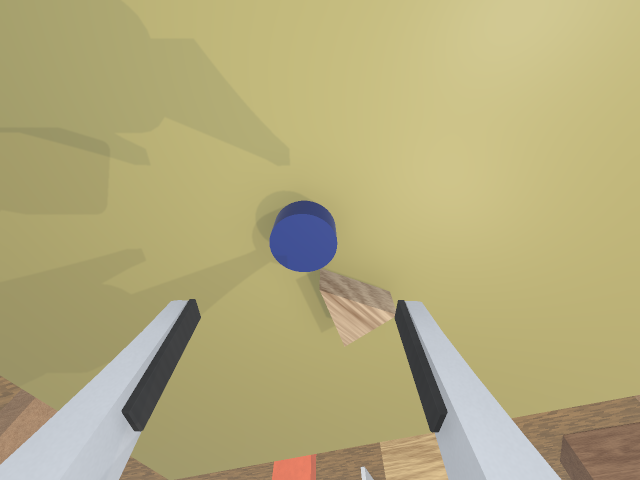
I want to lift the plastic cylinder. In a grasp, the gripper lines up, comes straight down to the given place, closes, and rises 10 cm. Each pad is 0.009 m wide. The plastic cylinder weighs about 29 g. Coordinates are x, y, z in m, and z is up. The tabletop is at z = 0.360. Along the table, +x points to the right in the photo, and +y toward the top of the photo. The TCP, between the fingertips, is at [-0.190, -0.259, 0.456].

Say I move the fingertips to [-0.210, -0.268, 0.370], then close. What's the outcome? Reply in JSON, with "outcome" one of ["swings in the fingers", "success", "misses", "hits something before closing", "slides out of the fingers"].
{"outcome": "hits something before closing"}

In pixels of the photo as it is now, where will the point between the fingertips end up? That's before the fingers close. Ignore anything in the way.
[277, 225]
